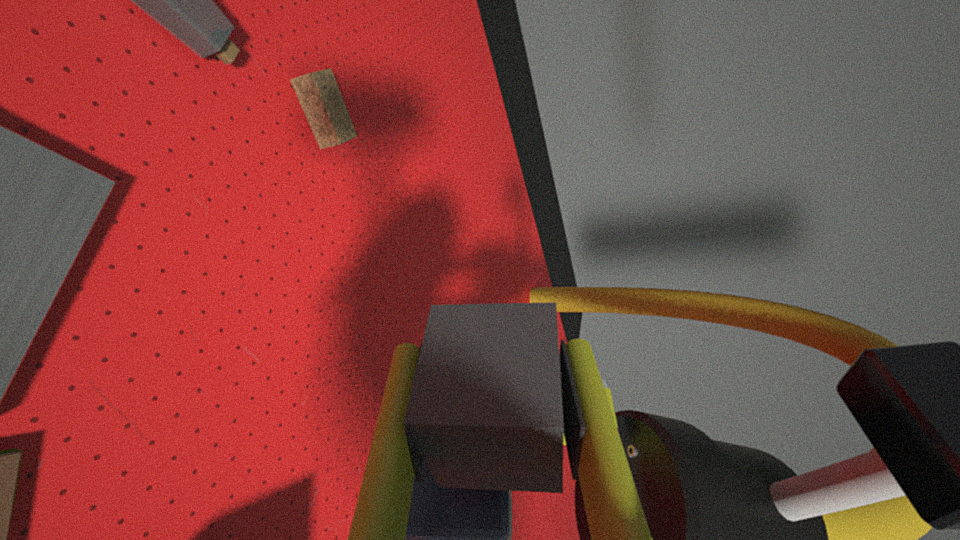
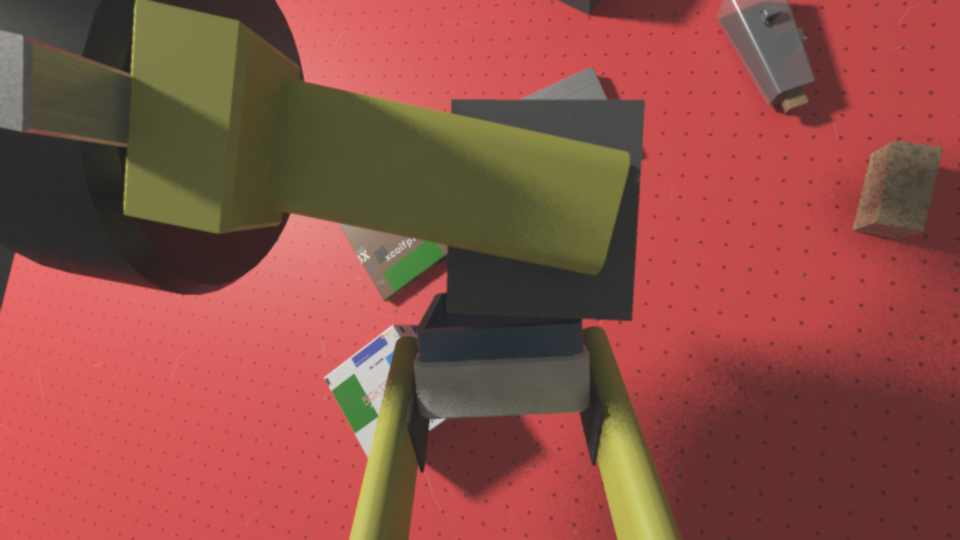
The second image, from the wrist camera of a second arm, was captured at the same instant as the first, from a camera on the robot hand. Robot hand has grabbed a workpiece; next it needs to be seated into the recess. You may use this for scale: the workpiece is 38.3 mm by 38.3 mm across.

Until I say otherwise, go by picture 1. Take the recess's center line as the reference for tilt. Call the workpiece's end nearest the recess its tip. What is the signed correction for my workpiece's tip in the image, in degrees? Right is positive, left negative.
-5°
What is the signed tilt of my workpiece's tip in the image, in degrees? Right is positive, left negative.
5°
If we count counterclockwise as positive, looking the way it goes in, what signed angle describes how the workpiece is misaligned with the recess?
-3°
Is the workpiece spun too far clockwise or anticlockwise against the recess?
clockwise
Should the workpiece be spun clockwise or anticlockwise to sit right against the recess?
anticlockwise
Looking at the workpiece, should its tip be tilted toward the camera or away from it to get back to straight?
away
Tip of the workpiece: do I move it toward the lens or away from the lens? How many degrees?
Away from the lens, 6°
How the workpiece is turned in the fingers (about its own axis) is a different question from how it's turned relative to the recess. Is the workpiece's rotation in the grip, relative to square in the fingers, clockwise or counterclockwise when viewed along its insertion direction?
Clockwise
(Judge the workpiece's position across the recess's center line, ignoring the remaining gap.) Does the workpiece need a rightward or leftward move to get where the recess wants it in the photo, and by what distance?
Leftward, 21.6 mm
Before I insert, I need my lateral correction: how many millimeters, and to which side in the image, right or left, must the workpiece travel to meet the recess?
21.6 mm, left
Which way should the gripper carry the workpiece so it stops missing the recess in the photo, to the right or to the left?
It should carry it to the left.
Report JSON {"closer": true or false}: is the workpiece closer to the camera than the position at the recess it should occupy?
{"closer": false}
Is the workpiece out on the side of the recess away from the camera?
Yes
